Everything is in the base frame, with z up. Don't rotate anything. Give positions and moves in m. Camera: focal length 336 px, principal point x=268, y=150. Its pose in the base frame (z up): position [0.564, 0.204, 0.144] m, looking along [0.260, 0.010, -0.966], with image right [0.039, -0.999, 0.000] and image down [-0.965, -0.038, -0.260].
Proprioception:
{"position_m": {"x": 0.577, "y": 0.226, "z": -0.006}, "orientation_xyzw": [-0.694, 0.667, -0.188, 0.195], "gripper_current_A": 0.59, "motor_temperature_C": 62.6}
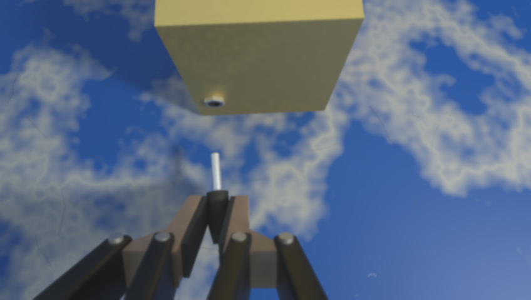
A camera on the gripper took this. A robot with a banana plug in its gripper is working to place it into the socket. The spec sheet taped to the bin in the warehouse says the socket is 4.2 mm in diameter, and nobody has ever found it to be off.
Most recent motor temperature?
62.6 C

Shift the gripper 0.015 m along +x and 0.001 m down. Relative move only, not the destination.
{"x": 0.015, "y": 0.000, "z": -0.001}

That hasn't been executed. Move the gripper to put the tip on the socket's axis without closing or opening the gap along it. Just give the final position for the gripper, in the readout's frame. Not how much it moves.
{"x": 0.577, "y": 0.226, "z": -0.006}
